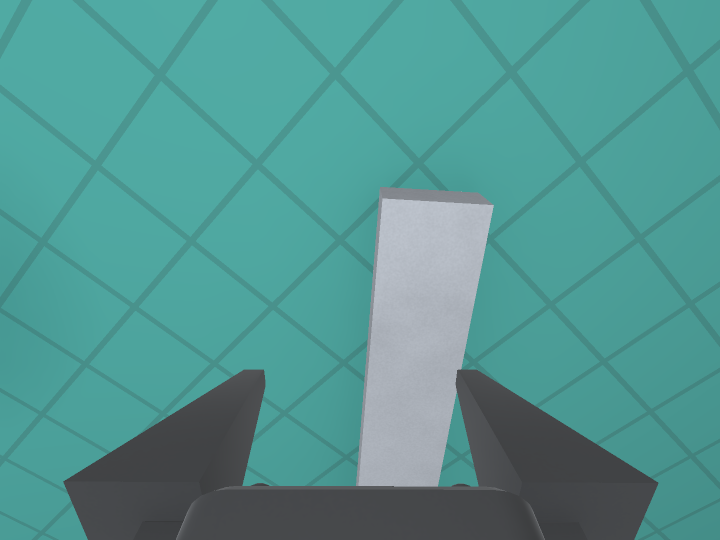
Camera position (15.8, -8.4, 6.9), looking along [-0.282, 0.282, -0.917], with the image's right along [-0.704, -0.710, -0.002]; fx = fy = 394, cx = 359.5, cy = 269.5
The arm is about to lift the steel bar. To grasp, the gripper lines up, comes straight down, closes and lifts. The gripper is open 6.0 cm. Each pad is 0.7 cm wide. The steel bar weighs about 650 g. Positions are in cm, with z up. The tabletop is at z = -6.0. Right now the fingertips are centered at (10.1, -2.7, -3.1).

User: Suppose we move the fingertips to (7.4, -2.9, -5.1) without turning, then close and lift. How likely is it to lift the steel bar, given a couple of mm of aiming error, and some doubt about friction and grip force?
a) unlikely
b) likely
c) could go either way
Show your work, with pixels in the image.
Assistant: Open fingertips: (334, 379) and (492, 380)
Their height above the table: 0.9 cm
Way in: clear.
The fingers overlap it by 0.8 cm from their tips.
Width at the pads: 3.2 cm
Once gripped, the pads press on it head-on.
Weight: about 650 g
Center of mass: (406, 393), 0.7 cm horizontally from the middle of where it's gripped
The pads can hold that.
Answer: b

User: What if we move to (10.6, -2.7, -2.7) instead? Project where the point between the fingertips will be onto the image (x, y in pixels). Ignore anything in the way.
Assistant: (349, 375)
